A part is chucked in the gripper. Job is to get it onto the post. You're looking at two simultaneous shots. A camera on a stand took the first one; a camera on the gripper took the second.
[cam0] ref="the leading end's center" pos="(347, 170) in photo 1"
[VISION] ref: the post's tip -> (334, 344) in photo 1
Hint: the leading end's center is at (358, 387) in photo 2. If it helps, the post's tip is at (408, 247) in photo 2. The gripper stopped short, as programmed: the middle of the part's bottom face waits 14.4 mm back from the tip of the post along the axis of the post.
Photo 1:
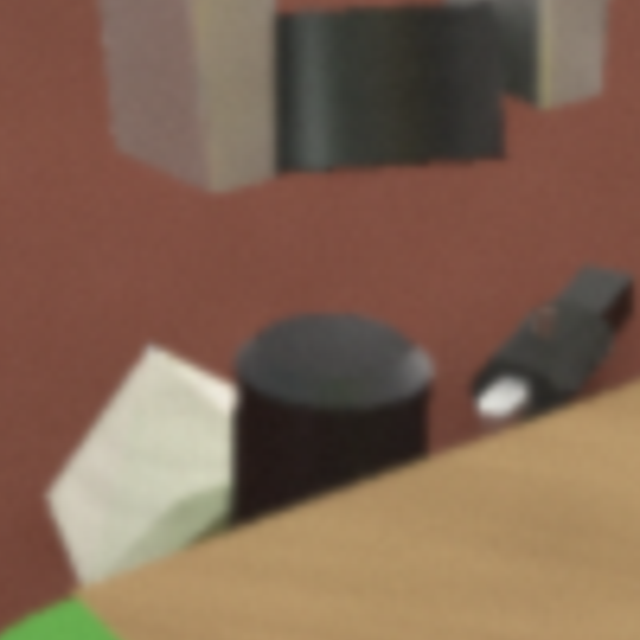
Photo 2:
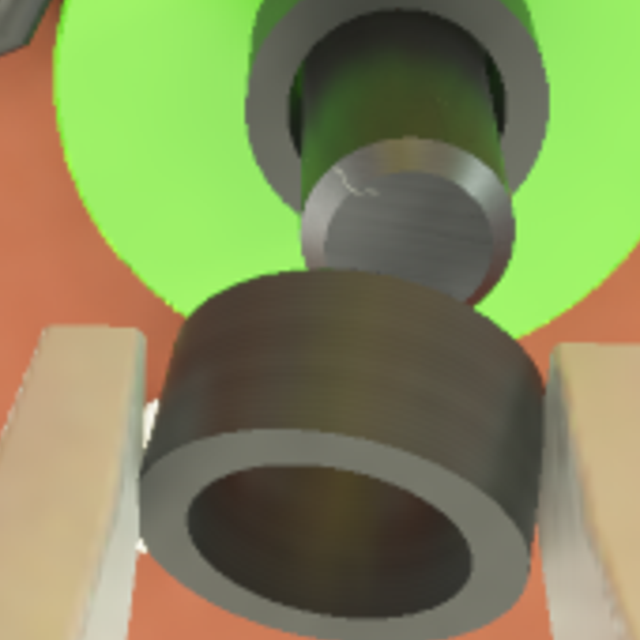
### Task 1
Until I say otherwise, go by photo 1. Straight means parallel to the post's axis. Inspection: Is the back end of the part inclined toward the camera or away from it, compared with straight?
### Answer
The back end is inclined 23° away from the camera.

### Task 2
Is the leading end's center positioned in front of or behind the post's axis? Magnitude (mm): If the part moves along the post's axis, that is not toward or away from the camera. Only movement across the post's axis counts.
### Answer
Behind, 6 mm

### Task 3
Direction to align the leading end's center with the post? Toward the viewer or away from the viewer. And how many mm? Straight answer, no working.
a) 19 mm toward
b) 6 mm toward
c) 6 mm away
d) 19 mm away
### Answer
b
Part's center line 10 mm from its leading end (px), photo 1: (339, 58)
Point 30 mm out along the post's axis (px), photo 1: (349, 33)
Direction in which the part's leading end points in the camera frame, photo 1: [0.07, 1.00, 0.06]
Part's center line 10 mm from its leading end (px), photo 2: (337, 498)
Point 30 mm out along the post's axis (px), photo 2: (426, 456)
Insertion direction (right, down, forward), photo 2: [0.03, -0.49, 0.87]
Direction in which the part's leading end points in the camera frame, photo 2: [0.18, -0.78, 0.60]
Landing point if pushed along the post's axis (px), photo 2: (355, 294)
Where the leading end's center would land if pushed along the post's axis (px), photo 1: (340, 316)
